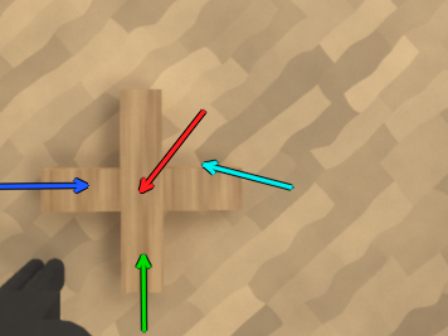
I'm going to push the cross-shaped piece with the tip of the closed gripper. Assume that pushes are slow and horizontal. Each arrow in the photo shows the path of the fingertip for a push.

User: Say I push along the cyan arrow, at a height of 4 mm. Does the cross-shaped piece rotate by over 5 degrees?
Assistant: Yes
